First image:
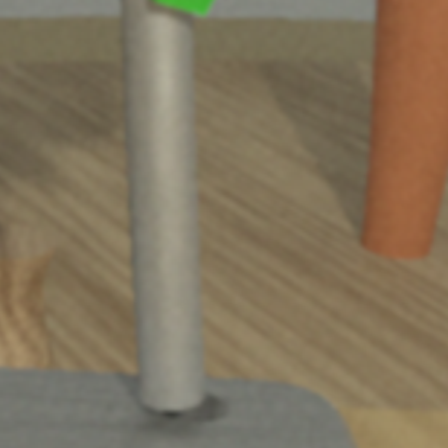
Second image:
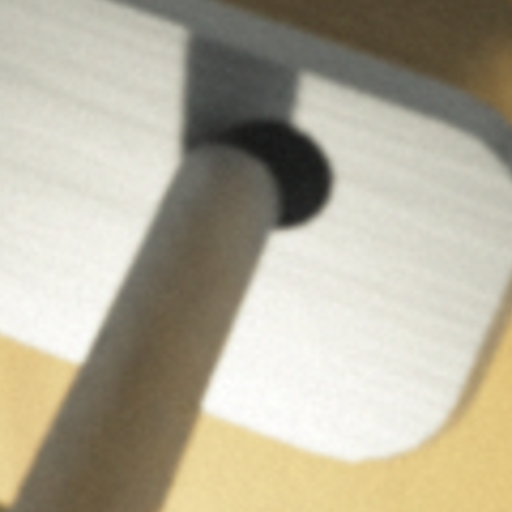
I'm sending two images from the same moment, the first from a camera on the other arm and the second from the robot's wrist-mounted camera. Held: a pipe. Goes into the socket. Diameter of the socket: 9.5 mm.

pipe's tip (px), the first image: x=172, y=395
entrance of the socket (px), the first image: x=191, y=405
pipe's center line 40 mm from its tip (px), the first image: x=158, y=81
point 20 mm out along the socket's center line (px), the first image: x=207, y=256
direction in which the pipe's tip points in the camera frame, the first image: [-0.03, 0.90, 0.43]
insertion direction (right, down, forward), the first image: [-0.16, 0.91, 0.38]
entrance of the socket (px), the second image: x=269, y=176
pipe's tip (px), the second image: x=225, y=196
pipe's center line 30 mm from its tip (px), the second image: x=98, y=482
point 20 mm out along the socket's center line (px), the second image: x=240, y=363
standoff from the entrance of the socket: 2.0 mm
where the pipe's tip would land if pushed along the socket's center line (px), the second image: x=228, y=179
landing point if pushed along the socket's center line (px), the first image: x=171, y=410

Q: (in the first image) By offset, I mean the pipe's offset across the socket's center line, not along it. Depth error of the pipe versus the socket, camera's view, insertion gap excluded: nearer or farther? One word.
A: nearer

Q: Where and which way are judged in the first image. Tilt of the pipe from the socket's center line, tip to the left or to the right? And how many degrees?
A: right, 8 degrees

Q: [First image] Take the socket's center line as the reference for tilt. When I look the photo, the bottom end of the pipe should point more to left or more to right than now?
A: left

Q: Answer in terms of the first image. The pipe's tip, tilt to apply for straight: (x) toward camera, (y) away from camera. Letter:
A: x
